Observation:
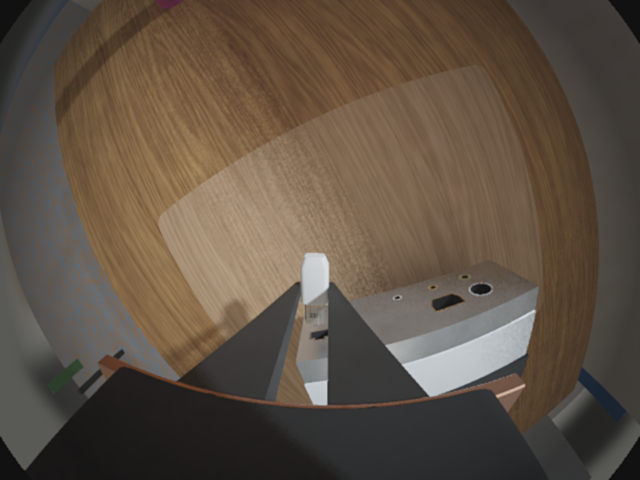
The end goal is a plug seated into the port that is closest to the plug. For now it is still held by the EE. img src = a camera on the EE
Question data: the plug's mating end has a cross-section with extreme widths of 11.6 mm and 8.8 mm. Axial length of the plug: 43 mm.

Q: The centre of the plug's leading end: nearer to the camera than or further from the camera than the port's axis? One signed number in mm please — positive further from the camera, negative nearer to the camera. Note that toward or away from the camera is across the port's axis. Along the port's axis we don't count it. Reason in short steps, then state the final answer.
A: Tip at (315, 321), port at (319, 334)
Gap along the axis ≈ 11.4 mm
Pushed straight in, it lands at (319, 335)
Its miss has a component of 1.3 px nearer to the camera
Scale that way ≈ 0.84 px/mm
Offset = 1.3 / 0.84 = 1.5 mm
So: -1.5
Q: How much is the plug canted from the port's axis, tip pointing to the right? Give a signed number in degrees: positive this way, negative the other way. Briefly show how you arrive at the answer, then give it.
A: Tip at (315, 321)
30 mm back along its center line: (314, 277)
If it were straight, that would be at (301, 278)
The difference has a component of 12.7 px to the right
At about 1.73 px/mm, that's 12.7 / 1.73 = 7.3 mm
Its tail end leans asin(7.3 / 30) = 14° that way, so its tip points to the left
So: -14
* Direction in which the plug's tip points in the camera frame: [0.00, 0.98, 0.21]
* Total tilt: 14 degrees
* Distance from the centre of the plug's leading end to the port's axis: 1.6 mm
